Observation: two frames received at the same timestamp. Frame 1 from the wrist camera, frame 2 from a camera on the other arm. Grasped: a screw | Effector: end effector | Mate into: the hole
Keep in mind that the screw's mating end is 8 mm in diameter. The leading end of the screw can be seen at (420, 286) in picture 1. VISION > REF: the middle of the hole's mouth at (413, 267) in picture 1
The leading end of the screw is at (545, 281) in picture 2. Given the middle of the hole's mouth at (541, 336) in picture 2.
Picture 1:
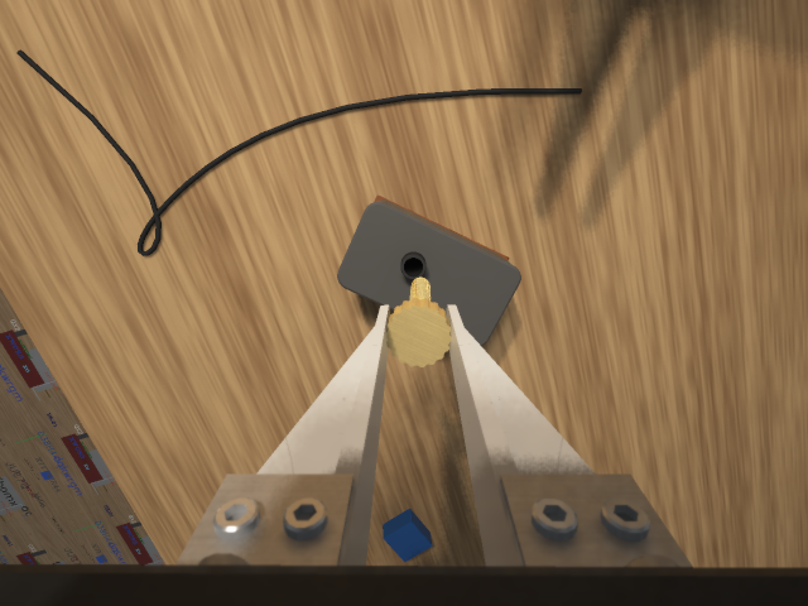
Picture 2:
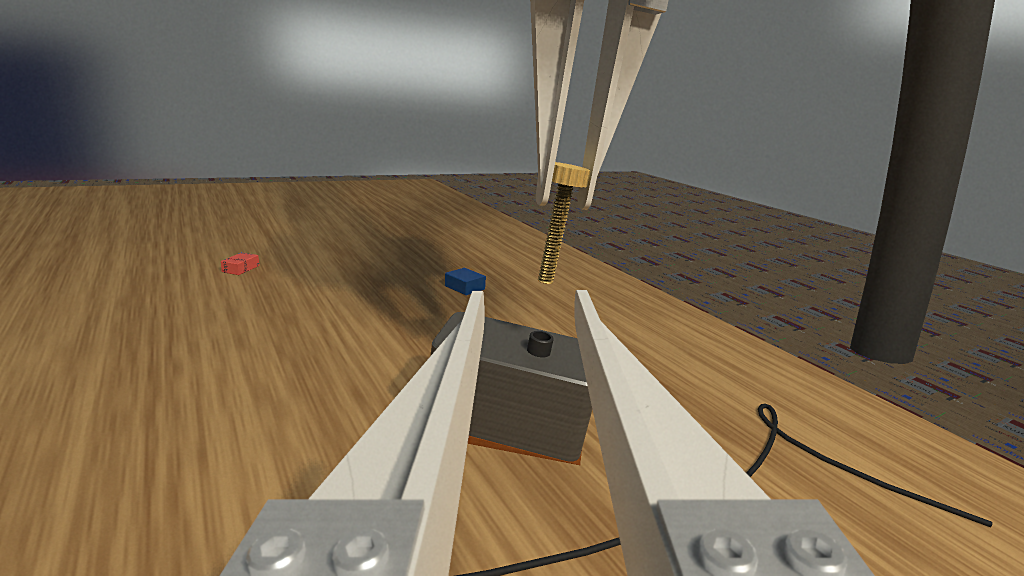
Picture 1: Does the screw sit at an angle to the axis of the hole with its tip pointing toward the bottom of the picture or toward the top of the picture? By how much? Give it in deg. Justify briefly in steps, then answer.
Tip at (420, 286)
50 mm back along its center line: (418, 329)
If it were straight, that would be at (424, 321)
The difference has a component of 7.7 px toward the bottom of the picture
At about 3.18 px/mm, that's 7.7 / 3.18 = 2.4 mm
Its tail end leans asin(2.4 / 50) = 3° that way, so its tip points toward the top of the picture
So: Up, 3°
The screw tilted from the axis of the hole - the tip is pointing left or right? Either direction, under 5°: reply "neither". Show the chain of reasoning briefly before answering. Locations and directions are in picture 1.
Tip at (420, 286)
50 mm back along its center line: (418, 329)
If it were straight, that would be at (424, 321)
The difference has a component of 5.0 px left
At about 3.33 px/mm, that's 5.0 / 3.33 = 1.5 mm
Its tail end leans asin(1.5 / 50) = 2° that way, so its tip points right
So: neither
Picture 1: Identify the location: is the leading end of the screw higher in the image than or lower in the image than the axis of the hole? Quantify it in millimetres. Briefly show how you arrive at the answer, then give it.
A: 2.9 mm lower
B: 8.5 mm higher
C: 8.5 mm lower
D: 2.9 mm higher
Tip at (420, 286), hole at (413, 267)
Gap along the axis ≈ 28.6 mm
Pushed straight in, it lands at (419, 273)
Its miss has a component of 6.1 px toward the bottom of the picture
Scale that way ≈ 2.08 px/mm
Offset = 6.1 / 2.08 = 2.9 mm
So: A
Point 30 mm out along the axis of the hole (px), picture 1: (413, 279)
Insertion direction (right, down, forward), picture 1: [0.02, -0.25, 0.97]
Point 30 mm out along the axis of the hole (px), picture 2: (553, 281)
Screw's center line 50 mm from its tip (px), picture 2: (567, 179)
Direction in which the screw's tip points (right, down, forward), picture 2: [-0.18, 0.93, 0.32]
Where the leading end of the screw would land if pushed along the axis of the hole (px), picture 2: (534, 333)
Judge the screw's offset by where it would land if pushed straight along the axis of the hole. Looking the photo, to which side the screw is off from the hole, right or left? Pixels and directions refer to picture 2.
Left
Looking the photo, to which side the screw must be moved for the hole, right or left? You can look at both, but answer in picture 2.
Right
